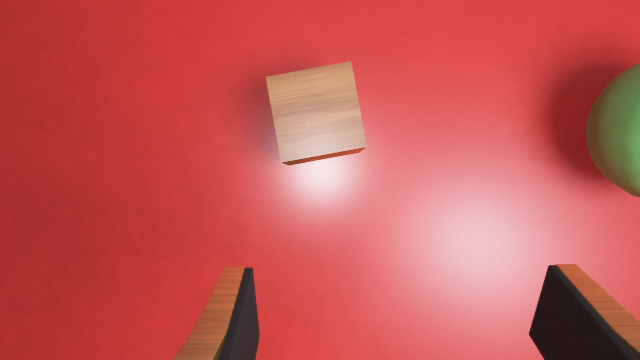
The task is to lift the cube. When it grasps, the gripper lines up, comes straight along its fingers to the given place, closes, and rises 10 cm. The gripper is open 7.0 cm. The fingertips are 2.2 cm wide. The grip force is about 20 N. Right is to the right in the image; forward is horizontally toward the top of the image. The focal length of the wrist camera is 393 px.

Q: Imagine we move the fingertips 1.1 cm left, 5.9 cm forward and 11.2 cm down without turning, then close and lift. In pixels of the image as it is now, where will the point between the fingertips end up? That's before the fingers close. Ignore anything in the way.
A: (337, 126)

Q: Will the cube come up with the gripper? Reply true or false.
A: true

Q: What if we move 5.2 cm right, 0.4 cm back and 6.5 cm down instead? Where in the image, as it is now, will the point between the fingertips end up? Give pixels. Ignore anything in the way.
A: (491, 262)

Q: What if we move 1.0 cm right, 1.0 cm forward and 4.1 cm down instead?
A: (403, 238)

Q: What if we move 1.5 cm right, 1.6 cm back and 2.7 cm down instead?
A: (428, 324)

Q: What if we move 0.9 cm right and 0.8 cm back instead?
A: (433, 334)

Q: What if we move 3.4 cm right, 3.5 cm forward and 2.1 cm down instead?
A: (494, 163)

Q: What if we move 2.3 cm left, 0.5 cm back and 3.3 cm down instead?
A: (309, 286)

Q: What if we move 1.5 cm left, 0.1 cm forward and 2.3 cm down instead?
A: (334, 274)
